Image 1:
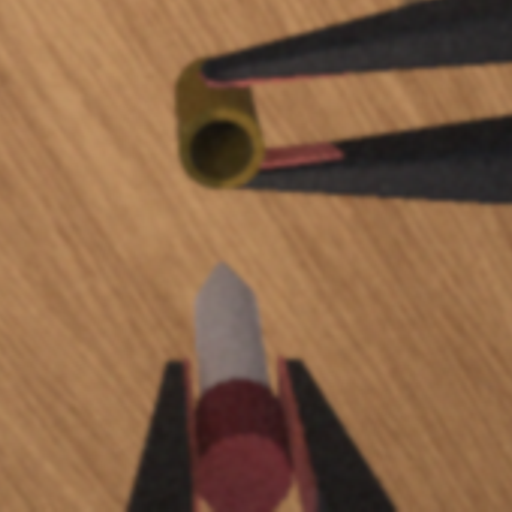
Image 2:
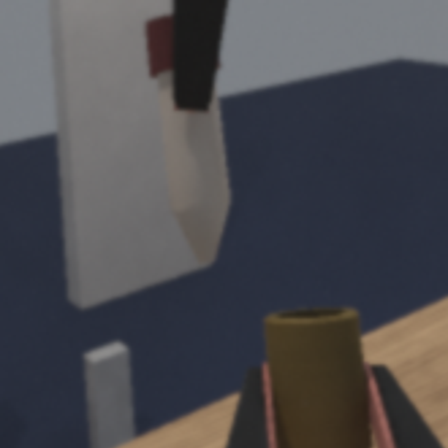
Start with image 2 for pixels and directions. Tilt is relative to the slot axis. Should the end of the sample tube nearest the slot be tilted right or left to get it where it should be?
left
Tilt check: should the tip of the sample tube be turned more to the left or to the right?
left
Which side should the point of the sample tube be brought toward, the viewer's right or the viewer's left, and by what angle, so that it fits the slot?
The viewer's left, 3°
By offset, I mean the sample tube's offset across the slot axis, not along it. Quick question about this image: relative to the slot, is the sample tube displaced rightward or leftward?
It's displaced leftward.
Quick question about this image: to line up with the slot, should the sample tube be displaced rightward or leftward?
It should be displaced rightward.
